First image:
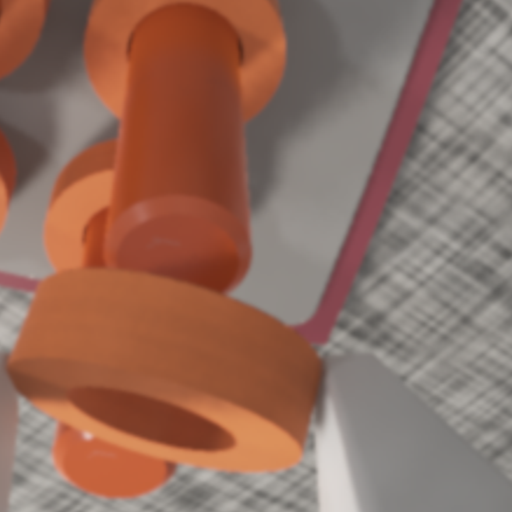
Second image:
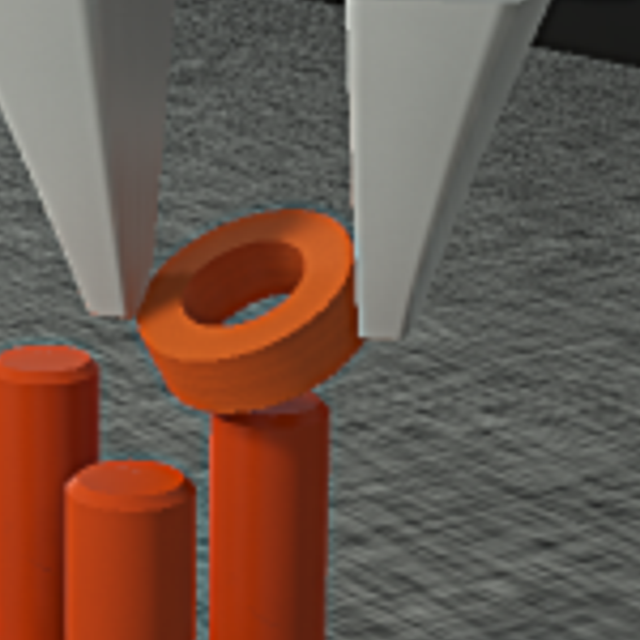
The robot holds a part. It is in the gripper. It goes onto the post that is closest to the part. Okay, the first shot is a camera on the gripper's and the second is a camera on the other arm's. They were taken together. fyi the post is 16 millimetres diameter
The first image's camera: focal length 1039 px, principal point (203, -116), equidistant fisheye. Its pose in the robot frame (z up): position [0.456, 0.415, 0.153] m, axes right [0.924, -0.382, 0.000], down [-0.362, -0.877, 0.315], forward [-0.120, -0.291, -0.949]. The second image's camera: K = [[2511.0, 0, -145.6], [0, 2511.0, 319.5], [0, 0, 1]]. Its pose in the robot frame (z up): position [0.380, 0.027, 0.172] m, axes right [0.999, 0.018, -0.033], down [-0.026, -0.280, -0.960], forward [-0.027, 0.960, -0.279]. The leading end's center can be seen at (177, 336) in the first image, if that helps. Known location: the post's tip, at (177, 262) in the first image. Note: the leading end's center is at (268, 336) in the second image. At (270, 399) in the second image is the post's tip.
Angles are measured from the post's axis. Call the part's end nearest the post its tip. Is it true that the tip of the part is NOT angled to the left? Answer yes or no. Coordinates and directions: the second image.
yes
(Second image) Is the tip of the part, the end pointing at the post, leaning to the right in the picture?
Yes
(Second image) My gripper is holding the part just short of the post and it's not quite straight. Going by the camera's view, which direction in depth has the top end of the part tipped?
Toward the camera
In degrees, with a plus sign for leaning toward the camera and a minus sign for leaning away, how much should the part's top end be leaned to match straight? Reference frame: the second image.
-22°
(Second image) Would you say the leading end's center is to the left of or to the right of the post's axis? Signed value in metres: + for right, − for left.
0.000
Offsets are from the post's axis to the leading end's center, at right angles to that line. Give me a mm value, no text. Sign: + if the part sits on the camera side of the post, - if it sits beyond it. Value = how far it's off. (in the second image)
2
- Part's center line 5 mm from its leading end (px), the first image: (163, 380)
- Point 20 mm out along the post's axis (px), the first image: (173, 396)
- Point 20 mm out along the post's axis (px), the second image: (272, 255)
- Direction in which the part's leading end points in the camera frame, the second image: [0.44, 0.74, 0.51]
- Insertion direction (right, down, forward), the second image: [0.03, 0.96, 0.28]
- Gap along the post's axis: 0.009 m
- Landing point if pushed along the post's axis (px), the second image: (267, 404)
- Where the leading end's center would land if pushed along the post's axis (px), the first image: (179, 277)
